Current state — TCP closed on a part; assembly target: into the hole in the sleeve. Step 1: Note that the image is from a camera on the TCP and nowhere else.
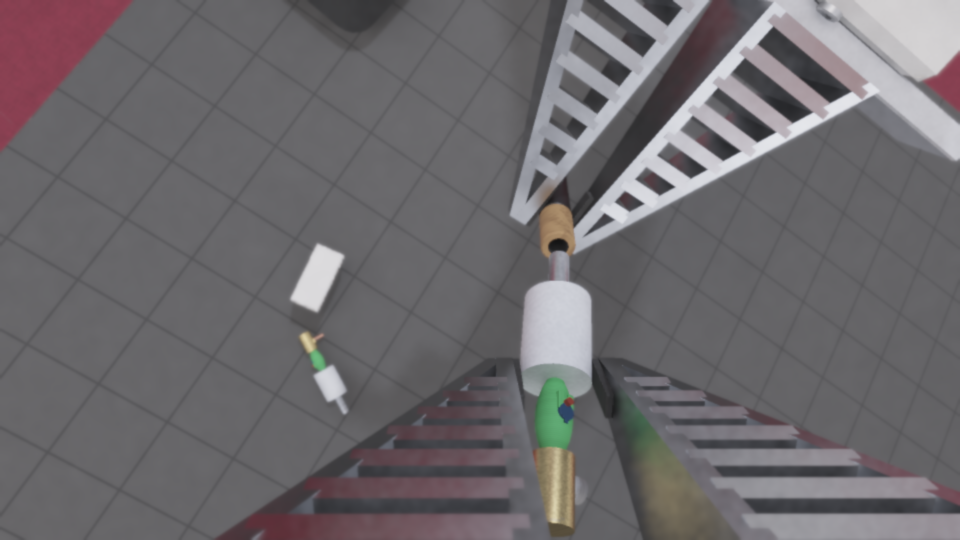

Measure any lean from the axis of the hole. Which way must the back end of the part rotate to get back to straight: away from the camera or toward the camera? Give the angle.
Toward the camera, 14°
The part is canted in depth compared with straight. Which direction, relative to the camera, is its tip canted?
Toward the camera
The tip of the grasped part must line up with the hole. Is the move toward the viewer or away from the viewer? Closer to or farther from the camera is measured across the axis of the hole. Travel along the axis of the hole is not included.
away
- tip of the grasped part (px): [559, 257]
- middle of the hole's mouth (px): [558, 246]
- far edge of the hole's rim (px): [559, 255]
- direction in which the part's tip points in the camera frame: [0.11, -0.77, 0.63]
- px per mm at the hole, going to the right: 4.6
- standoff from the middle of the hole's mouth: 7 mm
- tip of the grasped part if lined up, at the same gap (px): [559, 264]
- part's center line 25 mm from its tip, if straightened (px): [566, 337]
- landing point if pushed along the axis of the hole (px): [557, 240]
